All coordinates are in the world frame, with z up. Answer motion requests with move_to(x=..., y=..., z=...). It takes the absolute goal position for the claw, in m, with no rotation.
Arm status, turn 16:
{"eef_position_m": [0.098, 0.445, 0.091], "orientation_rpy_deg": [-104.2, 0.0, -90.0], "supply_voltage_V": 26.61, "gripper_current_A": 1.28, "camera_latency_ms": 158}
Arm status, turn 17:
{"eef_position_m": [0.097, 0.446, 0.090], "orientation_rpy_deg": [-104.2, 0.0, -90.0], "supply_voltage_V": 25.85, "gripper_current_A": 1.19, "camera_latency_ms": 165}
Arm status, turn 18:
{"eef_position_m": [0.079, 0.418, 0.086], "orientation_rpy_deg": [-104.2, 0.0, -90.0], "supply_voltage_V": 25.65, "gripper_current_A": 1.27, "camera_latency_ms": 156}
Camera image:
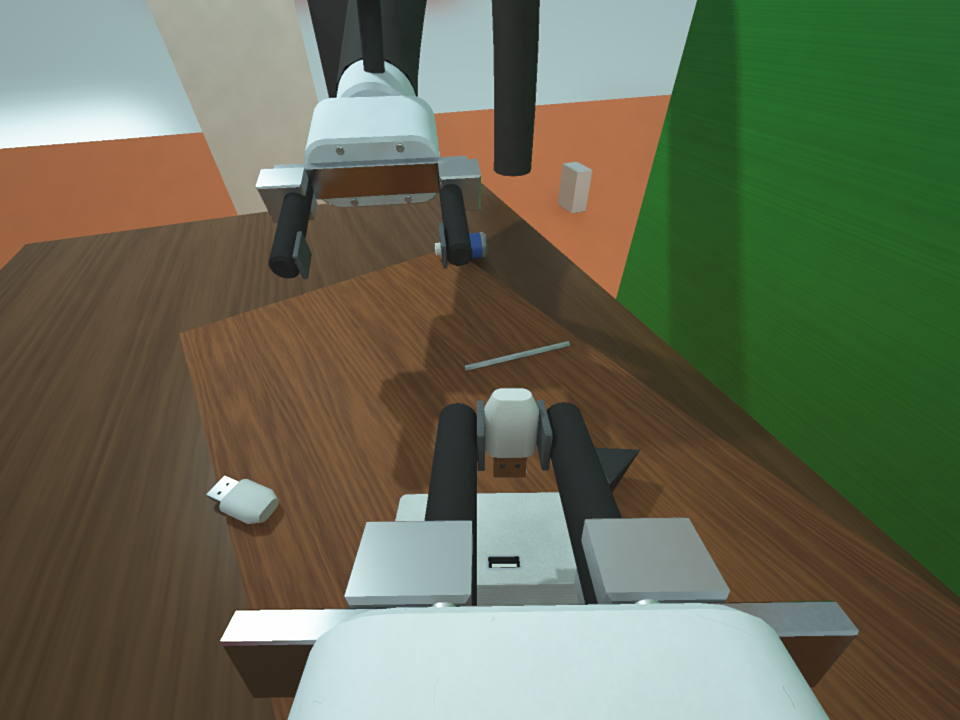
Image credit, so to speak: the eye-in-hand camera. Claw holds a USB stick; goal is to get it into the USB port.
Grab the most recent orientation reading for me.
[-104.2, 0.0, -90.0]

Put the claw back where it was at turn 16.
move_to(x=0.098, y=0.445, z=0.091)
